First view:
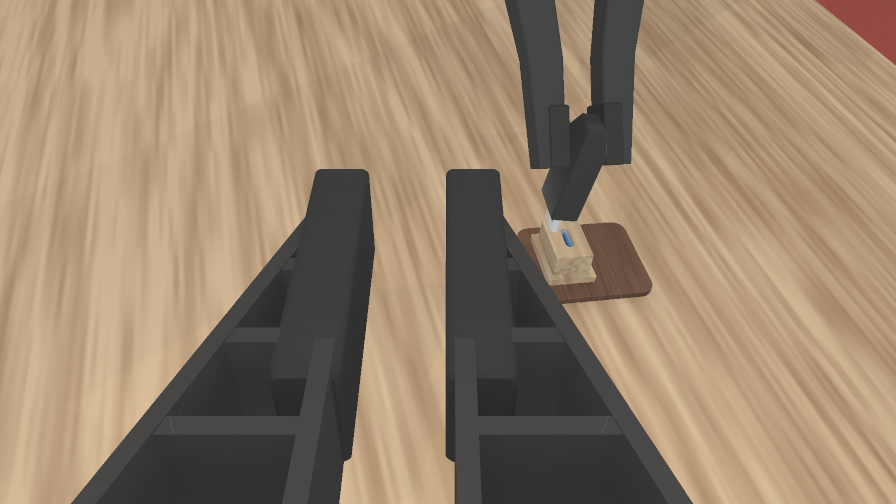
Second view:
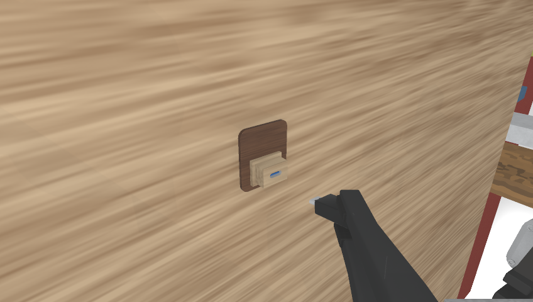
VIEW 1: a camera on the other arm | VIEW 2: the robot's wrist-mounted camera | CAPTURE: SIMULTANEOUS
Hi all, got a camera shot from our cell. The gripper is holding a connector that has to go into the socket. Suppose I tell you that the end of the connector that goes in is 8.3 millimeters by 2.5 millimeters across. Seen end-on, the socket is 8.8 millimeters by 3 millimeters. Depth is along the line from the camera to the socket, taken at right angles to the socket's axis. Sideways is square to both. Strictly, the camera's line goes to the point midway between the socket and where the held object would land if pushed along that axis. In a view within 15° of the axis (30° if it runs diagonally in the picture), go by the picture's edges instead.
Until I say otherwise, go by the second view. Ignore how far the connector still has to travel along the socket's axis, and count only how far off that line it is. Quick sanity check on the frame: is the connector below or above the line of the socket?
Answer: Below
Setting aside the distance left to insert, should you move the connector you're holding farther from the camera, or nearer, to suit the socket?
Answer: Nearer
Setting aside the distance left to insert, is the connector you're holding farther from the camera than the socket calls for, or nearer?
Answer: Farther
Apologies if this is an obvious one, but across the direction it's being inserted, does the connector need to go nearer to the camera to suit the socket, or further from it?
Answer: nearer
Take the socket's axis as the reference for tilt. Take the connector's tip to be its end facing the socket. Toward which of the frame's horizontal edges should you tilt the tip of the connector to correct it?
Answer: Toward the top edge
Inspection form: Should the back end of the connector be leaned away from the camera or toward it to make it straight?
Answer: The back end should be leaned 5° away from the camera.
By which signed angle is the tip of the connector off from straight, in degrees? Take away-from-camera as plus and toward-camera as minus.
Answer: +5°
